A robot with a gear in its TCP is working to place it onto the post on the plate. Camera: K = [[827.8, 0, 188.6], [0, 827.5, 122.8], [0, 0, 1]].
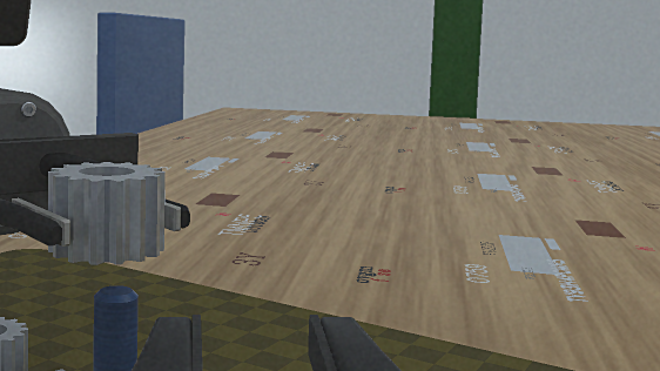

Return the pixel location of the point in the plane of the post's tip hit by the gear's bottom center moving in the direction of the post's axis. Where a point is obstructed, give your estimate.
(106, 286)
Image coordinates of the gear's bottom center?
(106, 249)
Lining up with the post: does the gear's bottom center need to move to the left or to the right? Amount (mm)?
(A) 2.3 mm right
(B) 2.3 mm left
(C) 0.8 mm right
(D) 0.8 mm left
A
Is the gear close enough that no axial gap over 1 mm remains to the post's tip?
No
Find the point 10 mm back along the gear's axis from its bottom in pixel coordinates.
(106, 206)
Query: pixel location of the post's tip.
(116, 290)
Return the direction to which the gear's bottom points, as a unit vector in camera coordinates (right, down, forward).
[-0.02, 0.99, 0.11]
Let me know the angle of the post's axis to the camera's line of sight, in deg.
73
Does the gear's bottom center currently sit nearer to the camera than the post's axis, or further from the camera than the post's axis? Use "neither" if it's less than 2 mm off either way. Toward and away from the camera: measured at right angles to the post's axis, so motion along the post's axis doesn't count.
Further
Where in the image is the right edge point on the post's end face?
(132, 290)
